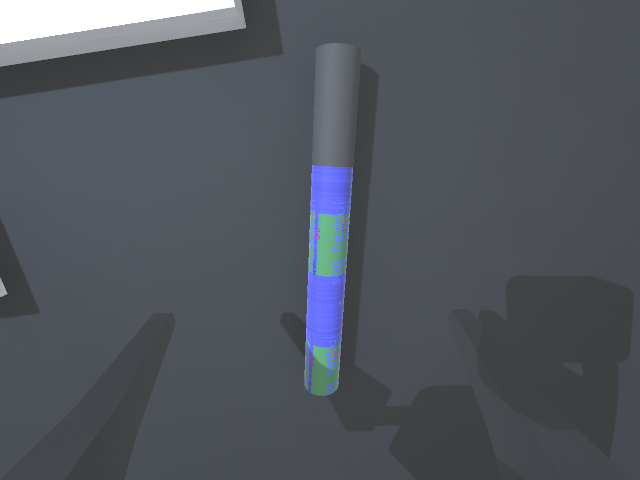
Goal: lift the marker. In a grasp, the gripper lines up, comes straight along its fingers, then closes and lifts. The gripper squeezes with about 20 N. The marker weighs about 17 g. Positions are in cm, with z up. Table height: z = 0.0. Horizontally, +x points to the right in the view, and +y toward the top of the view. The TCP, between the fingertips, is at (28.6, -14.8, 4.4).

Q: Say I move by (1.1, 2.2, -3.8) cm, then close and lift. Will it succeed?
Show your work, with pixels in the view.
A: Open fingertips: (233, 222) and (444, 221)
Their height above the table: 0.7 cm
Way in: clear.
The fingers overlap it by 1.1 cm from their tips.
Width at the pads: 1.5 cm
Once gripped, the pads press on it head-on.
Weight: about 17 g
Center of mass: (328, 239)
The pads can hold that.
Answer: Yes.

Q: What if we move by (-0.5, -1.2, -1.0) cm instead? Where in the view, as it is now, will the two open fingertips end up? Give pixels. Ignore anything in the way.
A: (174, 333) and (420, 329)

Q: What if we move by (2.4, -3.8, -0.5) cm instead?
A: (260, 403) and (497, 398)

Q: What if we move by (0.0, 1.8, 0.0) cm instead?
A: (166, 263) and (455, 260)
